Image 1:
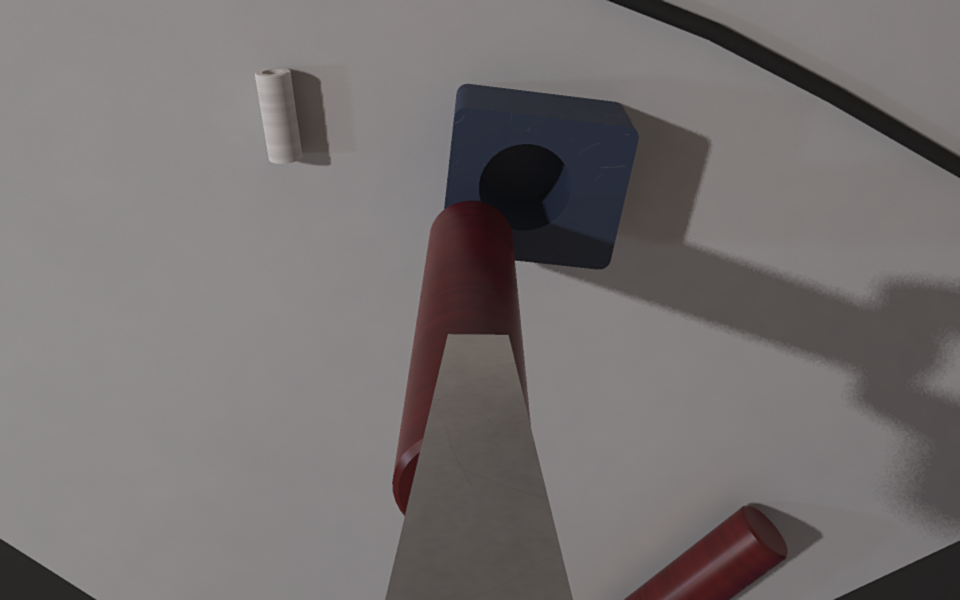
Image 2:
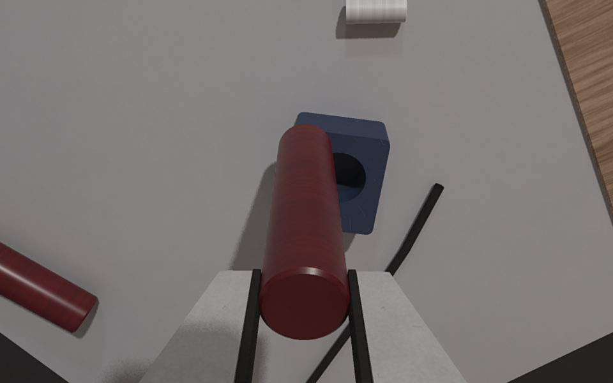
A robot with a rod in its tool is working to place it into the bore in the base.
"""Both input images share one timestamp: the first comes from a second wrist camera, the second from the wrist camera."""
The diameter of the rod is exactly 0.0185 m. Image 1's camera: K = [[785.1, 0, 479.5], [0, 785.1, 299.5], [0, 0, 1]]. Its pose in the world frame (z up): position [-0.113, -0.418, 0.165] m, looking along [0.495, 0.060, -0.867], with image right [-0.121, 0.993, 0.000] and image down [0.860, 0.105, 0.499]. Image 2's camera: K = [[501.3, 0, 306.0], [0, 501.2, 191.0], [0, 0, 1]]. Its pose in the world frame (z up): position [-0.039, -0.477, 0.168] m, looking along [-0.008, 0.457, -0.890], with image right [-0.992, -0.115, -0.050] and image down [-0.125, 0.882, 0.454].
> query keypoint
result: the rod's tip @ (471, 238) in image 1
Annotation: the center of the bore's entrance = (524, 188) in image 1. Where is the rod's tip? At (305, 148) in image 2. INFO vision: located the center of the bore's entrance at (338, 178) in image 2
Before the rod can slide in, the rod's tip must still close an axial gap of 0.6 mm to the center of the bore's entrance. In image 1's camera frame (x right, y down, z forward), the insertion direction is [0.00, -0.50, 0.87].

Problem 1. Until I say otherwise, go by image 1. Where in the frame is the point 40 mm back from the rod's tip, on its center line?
(468, 325)
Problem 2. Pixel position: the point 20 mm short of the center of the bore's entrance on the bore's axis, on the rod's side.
(530, 227)
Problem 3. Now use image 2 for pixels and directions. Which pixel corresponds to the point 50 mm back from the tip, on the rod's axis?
(304, 221)
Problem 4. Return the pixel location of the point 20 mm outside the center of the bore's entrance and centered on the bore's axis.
(338, 205)
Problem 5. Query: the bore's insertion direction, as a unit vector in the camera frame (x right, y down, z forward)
[0.05, -0.45, 0.89]
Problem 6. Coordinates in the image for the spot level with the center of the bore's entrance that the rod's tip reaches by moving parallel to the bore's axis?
(305, 147)
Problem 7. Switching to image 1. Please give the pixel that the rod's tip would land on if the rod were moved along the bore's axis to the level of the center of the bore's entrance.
(471, 237)
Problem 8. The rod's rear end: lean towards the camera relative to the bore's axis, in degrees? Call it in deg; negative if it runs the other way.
3
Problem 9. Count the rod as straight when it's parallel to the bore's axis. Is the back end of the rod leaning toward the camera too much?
Yes
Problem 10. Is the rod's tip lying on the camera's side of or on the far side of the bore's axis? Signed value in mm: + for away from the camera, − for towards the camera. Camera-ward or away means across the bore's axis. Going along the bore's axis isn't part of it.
11.0
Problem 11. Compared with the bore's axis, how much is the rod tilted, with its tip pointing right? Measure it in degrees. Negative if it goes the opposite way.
0
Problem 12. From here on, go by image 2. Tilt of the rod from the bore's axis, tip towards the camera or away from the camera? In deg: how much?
0°
